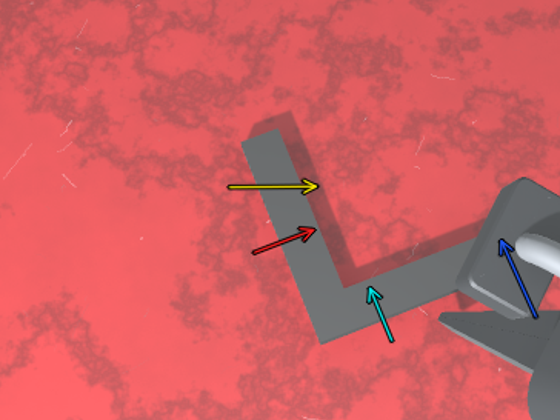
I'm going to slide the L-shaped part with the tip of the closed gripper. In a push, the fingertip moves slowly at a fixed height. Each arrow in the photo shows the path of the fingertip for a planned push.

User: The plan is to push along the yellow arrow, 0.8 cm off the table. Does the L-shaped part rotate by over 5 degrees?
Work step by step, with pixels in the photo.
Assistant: The push goes from [229, 187] to [315, 186].
In the photo, it goes mostly right.
The center of mass is at [354, 253].
The push's line passes above the center of mass.
Pushing right, above the center of mass, turns it clockwise.
Answer: Yes
